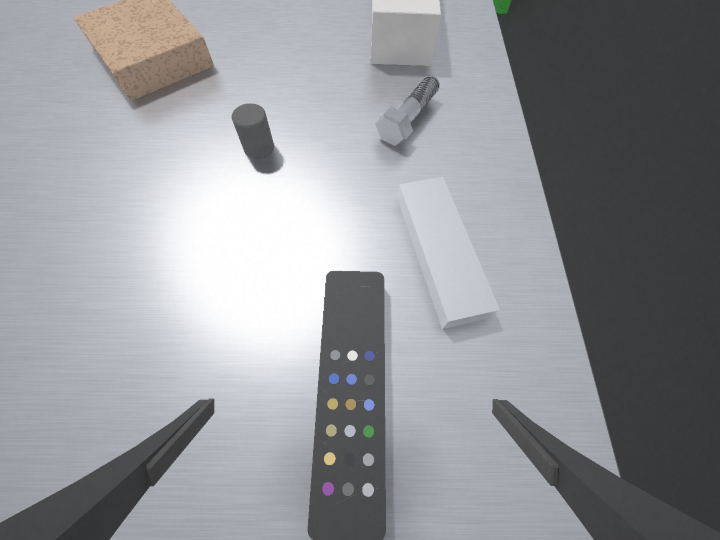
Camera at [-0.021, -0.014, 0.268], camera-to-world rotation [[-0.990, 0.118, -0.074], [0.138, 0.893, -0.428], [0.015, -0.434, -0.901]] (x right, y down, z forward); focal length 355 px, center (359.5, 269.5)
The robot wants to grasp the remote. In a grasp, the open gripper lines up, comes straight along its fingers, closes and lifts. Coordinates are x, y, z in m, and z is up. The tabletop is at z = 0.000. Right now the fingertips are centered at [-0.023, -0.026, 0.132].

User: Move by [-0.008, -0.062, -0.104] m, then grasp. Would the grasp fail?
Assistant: Yes.

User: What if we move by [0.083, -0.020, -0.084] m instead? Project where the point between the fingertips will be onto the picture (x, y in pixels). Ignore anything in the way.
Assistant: [206, 402]

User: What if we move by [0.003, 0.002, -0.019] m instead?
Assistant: [346, 416]

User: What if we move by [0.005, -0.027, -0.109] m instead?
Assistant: [342, 379]

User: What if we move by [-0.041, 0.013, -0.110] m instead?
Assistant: [421, 433]

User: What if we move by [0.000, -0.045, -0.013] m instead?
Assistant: [340, 300]

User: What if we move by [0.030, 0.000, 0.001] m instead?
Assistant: [268, 417]

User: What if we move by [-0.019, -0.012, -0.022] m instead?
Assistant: [393, 375]
